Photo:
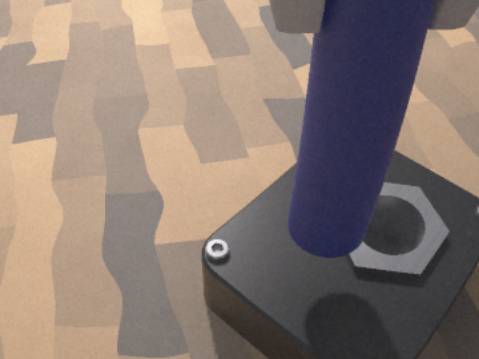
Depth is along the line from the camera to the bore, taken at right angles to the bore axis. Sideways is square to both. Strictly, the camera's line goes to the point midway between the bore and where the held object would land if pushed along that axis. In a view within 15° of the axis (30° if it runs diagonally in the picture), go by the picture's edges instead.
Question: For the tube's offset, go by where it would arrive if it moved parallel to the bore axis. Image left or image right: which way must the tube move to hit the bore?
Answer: Image right
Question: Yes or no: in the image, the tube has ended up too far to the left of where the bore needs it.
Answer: Yes
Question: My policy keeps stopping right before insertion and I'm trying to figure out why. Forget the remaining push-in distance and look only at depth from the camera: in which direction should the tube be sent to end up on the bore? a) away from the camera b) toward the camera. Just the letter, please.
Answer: a
